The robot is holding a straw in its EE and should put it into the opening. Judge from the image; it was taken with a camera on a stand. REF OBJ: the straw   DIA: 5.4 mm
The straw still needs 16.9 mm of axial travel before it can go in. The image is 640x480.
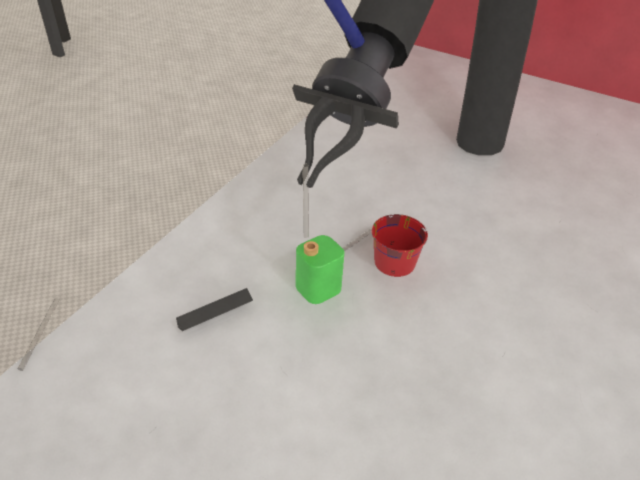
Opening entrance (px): (311, 246)
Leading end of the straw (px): (306, 236)
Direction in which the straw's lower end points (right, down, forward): [-0.01, 0.71, 0.71]
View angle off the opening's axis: 47°
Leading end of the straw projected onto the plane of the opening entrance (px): (305, 248)

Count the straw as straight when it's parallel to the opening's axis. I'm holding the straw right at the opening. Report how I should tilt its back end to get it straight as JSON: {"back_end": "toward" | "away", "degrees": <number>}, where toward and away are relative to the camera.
{"back_end": "away", "degrees": 3}

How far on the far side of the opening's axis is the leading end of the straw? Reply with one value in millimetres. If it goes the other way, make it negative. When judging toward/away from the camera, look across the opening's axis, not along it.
-3.4

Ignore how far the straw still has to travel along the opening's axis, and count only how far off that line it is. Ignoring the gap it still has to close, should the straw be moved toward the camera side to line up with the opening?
No

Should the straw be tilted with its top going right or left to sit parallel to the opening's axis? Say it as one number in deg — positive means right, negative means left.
1
